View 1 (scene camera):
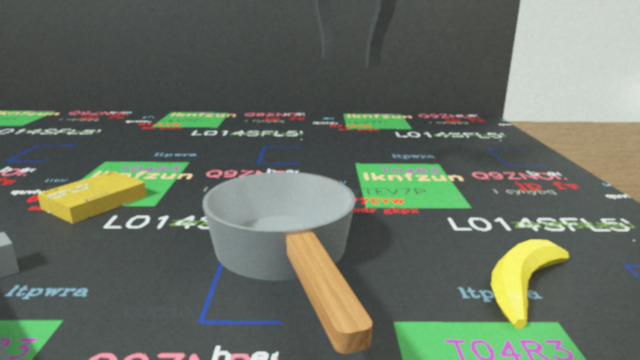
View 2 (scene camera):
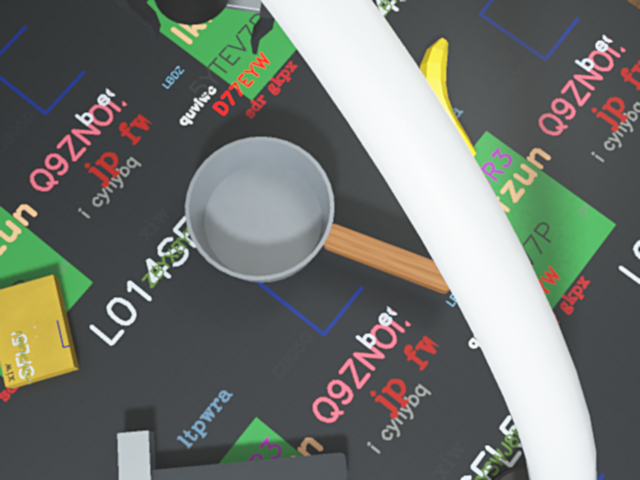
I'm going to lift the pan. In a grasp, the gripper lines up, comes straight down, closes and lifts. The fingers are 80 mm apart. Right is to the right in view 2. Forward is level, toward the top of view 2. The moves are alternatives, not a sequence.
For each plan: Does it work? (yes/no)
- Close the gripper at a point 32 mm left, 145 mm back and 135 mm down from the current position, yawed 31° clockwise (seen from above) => no
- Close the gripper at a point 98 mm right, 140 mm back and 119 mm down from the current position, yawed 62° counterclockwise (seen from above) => no
